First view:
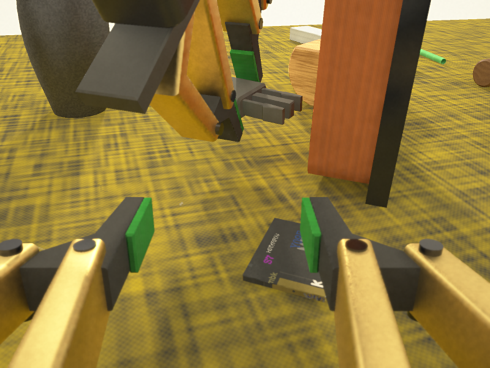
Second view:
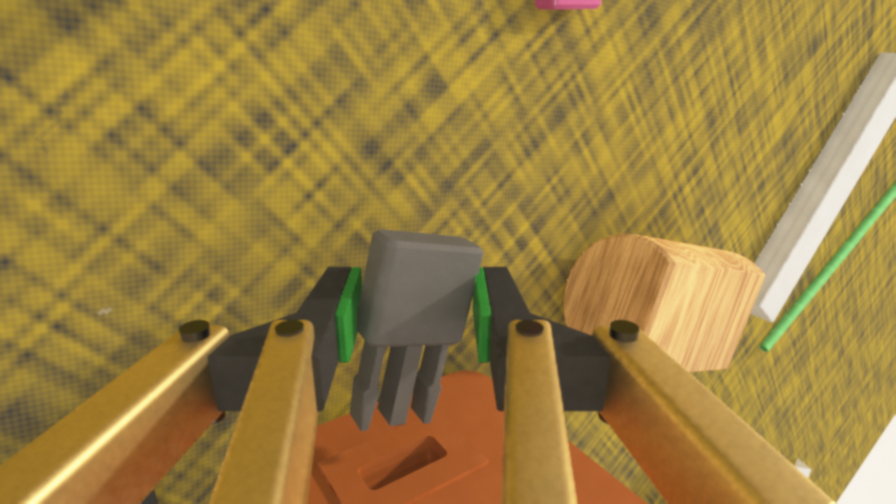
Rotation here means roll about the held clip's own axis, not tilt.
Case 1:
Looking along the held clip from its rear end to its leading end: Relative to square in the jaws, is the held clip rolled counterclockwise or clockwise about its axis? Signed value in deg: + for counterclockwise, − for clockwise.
+29
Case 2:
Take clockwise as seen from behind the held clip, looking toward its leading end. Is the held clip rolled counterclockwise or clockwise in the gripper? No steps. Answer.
counterclockwise
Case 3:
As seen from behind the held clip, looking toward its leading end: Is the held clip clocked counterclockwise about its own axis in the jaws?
yes
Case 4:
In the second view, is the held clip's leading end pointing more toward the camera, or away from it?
away
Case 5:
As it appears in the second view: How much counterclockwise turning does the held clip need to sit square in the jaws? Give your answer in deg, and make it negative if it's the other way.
-29
